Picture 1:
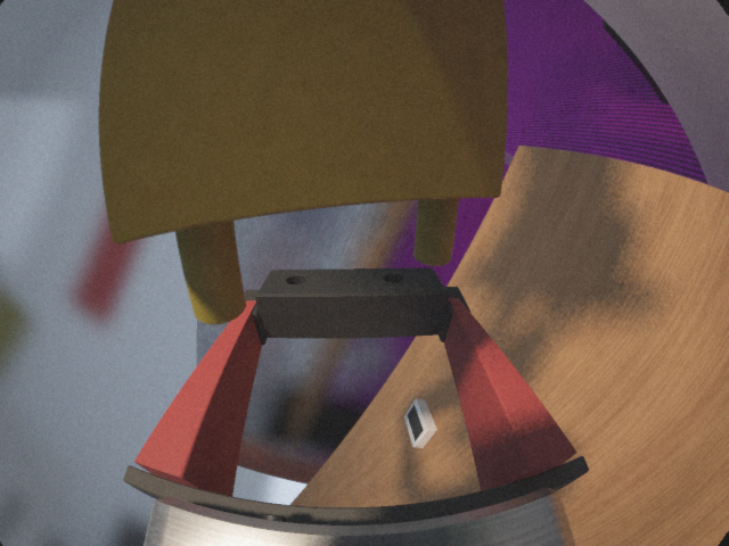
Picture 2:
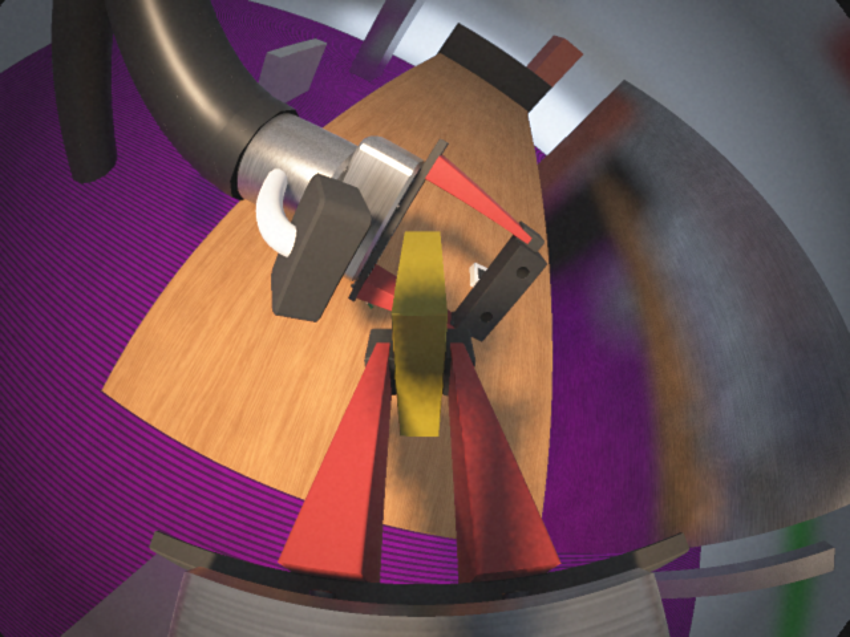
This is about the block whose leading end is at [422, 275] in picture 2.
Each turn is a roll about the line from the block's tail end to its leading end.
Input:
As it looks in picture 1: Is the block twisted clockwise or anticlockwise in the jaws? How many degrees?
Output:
0.0°

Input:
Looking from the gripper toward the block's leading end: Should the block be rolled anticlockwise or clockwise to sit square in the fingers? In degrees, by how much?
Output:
0.0°
